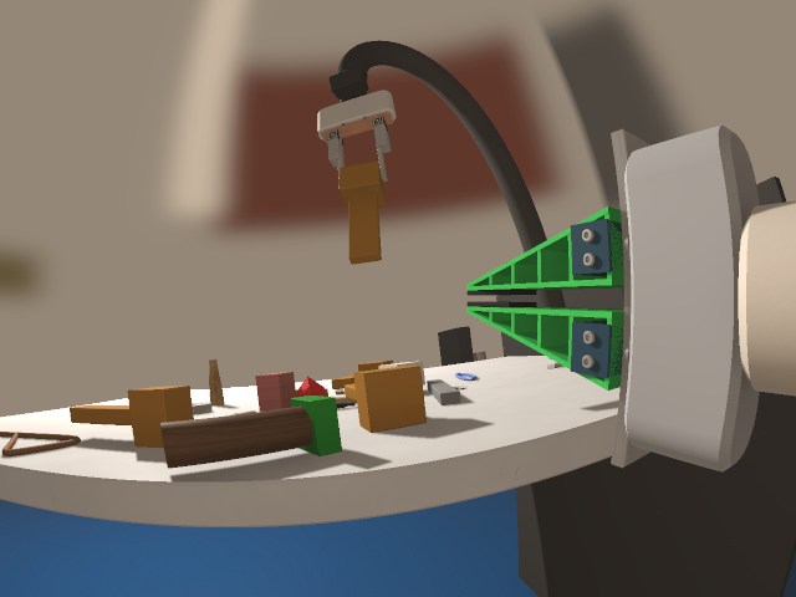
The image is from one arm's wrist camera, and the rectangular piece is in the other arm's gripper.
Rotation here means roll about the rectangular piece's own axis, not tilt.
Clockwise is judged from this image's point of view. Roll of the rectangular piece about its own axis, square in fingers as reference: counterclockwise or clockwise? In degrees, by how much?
clockwise, 7°
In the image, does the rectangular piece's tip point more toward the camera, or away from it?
toward
